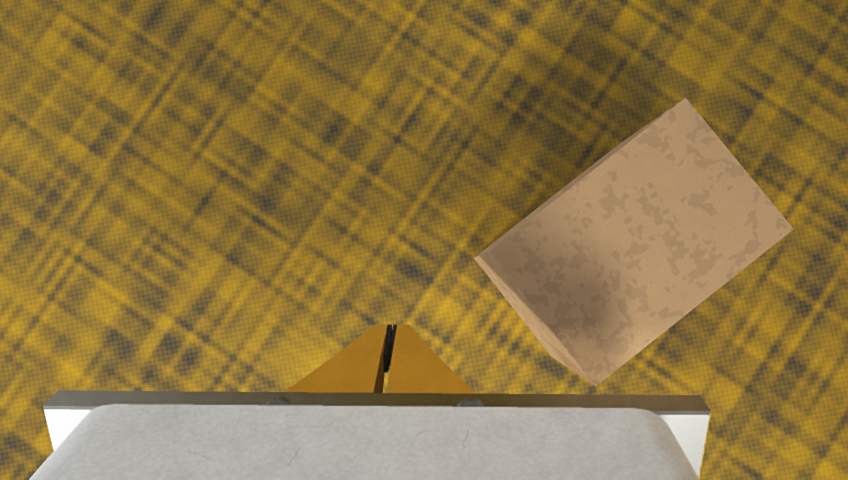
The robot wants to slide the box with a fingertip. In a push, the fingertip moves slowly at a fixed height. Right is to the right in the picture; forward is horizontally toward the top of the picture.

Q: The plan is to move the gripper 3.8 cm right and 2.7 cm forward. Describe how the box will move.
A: It slides, and turns clockwise by about 15° (seen from above).

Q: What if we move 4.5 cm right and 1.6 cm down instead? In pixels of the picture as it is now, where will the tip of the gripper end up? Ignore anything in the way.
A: (556, 327)

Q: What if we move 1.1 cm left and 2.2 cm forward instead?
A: (351, 248)

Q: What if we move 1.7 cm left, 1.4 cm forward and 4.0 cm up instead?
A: (295, 281)

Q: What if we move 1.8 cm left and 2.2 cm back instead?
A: (323, 417)

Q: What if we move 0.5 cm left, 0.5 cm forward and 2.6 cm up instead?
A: (364, 318)
